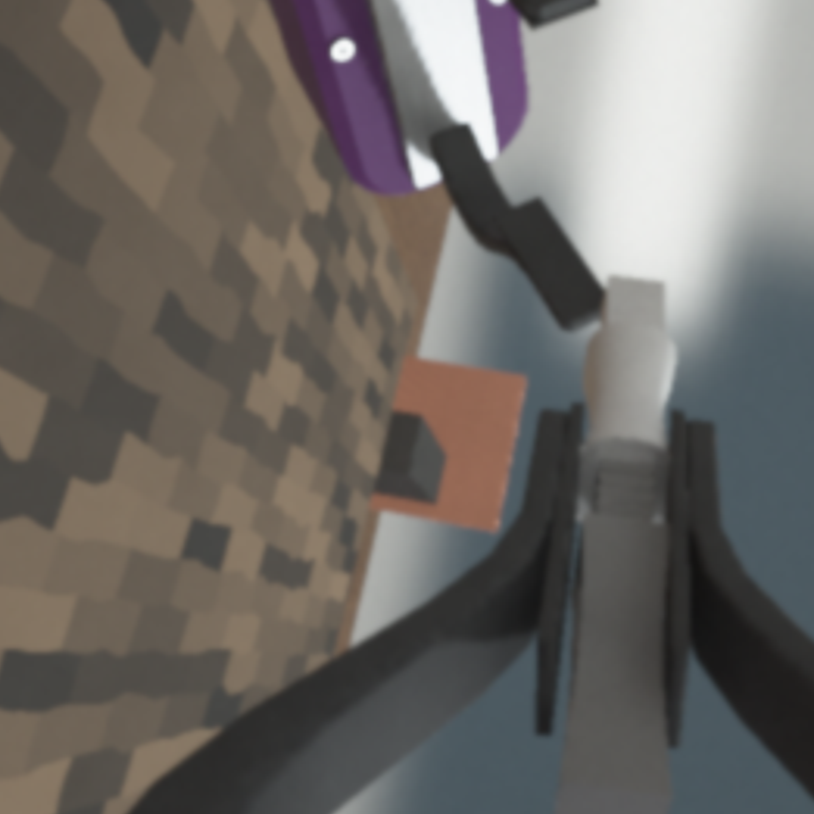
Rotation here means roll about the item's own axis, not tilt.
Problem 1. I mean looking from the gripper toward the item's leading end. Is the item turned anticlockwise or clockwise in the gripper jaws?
Clockwise
